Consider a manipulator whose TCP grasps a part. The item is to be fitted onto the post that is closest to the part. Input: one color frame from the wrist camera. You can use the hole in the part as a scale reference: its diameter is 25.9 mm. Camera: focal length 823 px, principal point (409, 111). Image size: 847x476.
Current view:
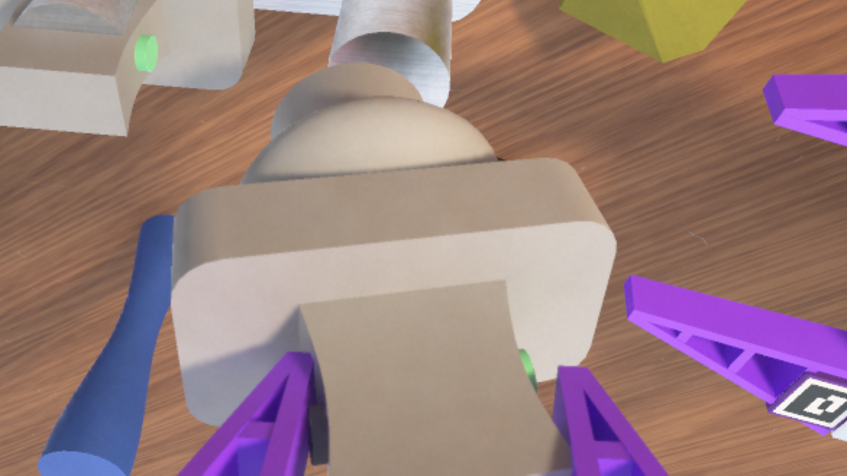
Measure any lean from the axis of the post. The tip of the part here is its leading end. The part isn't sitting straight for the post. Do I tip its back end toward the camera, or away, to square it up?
Away

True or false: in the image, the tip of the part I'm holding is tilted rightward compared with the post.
False

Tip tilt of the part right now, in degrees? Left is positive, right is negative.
+15°

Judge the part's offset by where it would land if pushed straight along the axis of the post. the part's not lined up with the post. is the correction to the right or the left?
to the right

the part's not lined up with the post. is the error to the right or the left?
to the left
